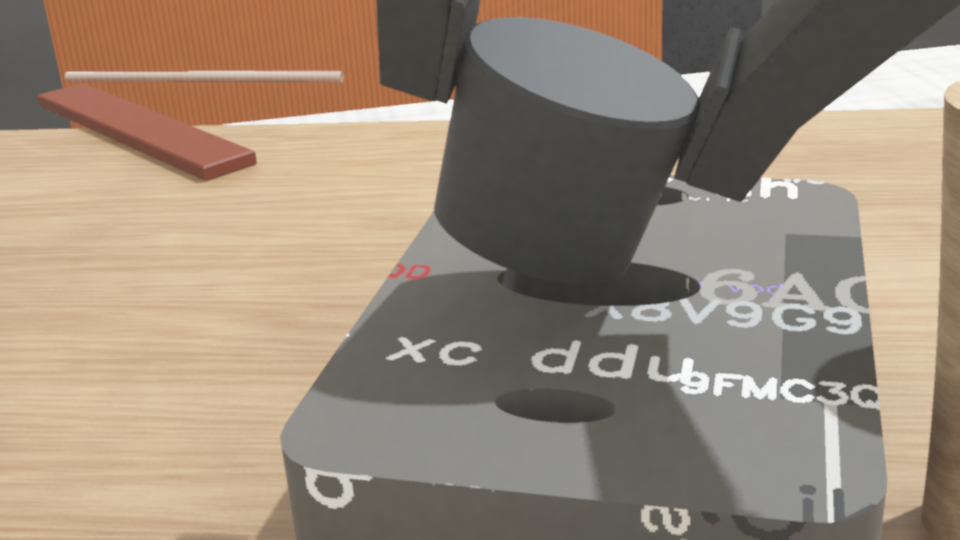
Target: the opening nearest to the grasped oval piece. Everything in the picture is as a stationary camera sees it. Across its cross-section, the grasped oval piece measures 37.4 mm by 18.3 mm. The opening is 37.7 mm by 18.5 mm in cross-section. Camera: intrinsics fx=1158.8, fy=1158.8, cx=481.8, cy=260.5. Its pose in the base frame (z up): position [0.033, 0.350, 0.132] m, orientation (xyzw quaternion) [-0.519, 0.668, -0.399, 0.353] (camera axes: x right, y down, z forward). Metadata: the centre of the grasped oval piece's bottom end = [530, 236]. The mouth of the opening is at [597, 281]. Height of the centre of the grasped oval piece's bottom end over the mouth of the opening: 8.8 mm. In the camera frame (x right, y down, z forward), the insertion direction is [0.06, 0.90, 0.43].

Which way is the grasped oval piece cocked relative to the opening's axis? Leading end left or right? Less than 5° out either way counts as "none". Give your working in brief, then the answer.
Leading end at [530, 236]
30 mm back along its center line: [563, 131]
If it were straight, that would be at [524, 77]
The difference has a component of 38.7 px right
At about 6.0 px/mm, that's 38.7 / 6.0 = 6.4 mm
Its tail end leans asin(6.4 / 30) = 12° that way, so its leading end points left
So: left
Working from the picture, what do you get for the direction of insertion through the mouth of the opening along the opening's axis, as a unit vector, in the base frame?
[0.00, 0.00, -1.00]
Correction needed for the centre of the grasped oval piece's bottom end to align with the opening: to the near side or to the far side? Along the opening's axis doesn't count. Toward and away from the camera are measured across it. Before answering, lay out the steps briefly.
Leading end at [530, 236], opening at [597, 281]
Gap along the axis ≈ 8.8 mm
Pushed straight in, it lands at [532, 278]
Its miss has a component of 4.7 px to the far side
Scale that way ≈ 2.43 px/mm
Offset = 4.7 / 2.43 = 1.9 mm
So: near side
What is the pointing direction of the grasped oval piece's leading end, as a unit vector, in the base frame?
[0.54, 0.08, -0.84]
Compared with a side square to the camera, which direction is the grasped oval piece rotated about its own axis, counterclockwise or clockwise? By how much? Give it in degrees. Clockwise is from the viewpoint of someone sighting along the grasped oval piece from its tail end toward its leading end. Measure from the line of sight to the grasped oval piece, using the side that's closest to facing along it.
clockwise, 1°
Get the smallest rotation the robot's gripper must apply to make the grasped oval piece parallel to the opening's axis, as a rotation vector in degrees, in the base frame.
[-5, 33, 0]
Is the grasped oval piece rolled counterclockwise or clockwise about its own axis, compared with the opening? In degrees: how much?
clockwise, 1°
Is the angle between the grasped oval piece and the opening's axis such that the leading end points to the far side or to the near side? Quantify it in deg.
far side, 31°
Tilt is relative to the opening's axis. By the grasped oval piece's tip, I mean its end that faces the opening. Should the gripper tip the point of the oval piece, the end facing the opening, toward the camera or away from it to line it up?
Toward the camera
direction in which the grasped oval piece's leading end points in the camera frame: [-0.14, 0.54, 0.83]
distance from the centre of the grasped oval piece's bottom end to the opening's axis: 12.1 mm
